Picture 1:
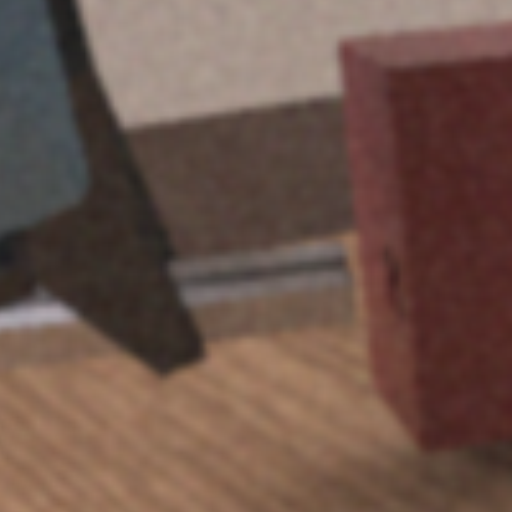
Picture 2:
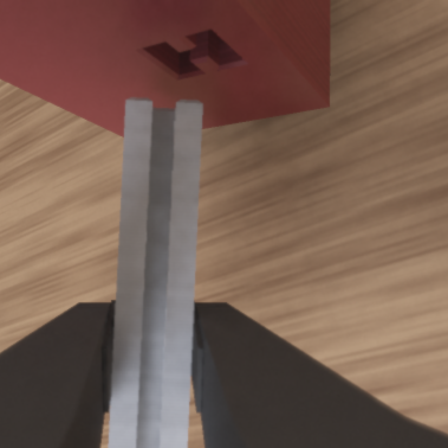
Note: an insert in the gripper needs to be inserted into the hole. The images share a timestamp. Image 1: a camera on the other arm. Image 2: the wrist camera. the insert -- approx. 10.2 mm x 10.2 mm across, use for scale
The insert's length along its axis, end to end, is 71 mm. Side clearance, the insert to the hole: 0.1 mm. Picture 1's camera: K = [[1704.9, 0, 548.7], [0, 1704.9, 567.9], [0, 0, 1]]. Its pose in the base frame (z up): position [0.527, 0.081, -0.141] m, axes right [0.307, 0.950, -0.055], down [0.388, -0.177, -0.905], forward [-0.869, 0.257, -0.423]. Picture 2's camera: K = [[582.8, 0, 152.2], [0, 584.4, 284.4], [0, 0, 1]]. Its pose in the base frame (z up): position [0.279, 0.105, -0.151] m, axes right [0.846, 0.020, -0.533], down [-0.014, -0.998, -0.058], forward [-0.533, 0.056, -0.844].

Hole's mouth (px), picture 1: (393, 283)
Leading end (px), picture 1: (350, 282)
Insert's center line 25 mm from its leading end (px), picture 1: (207, 300)
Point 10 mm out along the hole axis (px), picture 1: (336, 291)
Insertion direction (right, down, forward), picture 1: [0.95, -0.18, 0.26]
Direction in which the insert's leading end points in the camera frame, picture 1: [0.96, -0.16, 0.23]
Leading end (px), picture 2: (163, 110)
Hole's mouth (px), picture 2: (193, 57)
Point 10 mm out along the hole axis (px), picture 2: (191, 128)
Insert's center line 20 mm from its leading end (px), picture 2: (157, 251)
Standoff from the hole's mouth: 6.6 mm
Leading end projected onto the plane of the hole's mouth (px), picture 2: (164, 64)
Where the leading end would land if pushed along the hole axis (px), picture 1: (387, 277)
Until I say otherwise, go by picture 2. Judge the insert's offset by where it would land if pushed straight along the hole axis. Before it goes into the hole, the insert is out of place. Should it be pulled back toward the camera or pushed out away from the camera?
Pulled back
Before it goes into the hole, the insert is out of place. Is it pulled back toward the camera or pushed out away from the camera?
Pushed out
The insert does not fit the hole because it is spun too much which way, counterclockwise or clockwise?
clockwise
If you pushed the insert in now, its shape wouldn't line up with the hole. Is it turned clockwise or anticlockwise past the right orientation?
It's turned clockwise past it.
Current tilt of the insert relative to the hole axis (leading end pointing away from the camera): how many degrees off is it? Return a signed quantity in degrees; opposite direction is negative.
-0.9
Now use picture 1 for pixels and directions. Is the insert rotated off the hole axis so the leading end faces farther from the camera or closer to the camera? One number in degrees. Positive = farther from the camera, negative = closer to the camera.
-1.8
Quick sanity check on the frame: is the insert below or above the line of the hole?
Above
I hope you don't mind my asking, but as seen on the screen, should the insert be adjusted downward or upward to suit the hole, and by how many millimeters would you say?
Downward, 1.2 mm
